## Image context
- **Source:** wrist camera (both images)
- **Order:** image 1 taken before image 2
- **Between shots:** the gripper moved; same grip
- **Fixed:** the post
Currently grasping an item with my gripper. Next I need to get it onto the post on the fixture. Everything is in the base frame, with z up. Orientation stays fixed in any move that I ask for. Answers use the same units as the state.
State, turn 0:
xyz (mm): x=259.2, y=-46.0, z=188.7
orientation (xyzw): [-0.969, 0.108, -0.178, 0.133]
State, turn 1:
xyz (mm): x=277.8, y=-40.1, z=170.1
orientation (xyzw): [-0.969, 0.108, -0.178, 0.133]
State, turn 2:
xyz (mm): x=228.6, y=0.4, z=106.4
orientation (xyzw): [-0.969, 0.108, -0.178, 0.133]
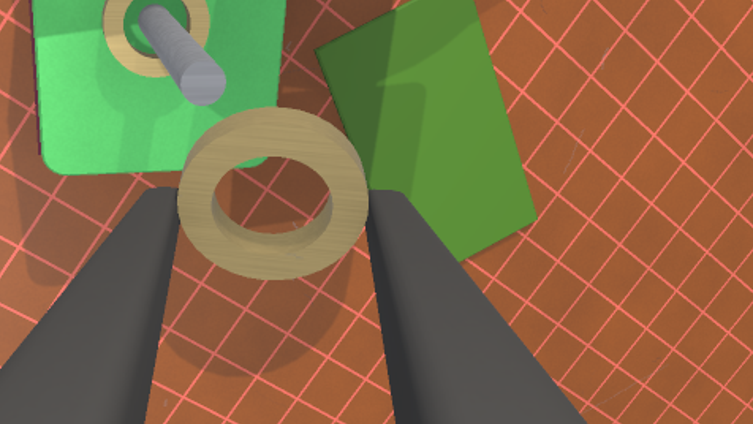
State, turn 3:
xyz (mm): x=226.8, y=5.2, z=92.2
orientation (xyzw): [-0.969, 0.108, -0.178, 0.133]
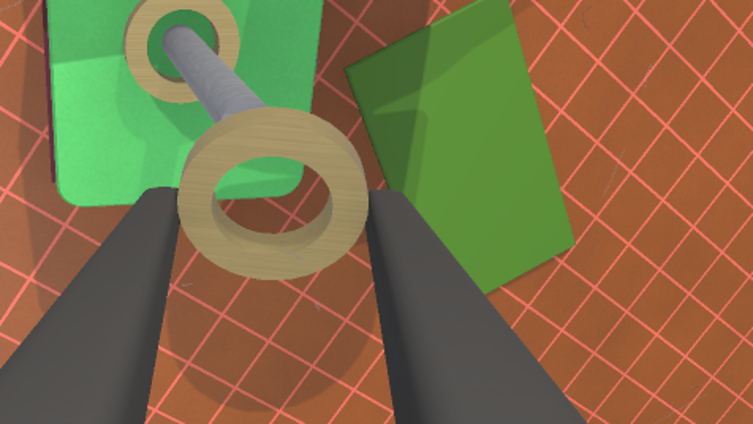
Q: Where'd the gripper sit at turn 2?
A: x=228.6, y=0.4, z=106.4
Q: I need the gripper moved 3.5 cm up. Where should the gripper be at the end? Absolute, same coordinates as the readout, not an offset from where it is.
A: x=226.8, y=5.2, z=127.2
